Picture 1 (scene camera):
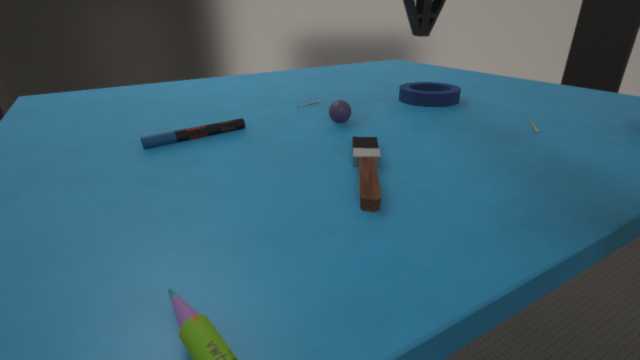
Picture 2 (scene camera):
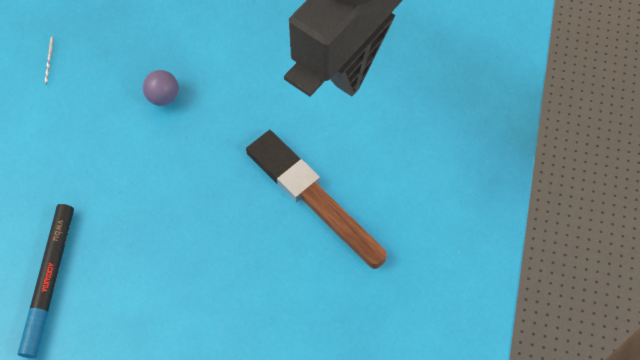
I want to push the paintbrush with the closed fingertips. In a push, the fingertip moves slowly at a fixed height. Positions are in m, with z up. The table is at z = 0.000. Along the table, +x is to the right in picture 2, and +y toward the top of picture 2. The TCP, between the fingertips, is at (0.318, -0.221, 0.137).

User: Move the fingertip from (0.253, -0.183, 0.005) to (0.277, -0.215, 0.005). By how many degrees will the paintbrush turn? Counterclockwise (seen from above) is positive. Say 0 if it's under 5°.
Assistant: 0
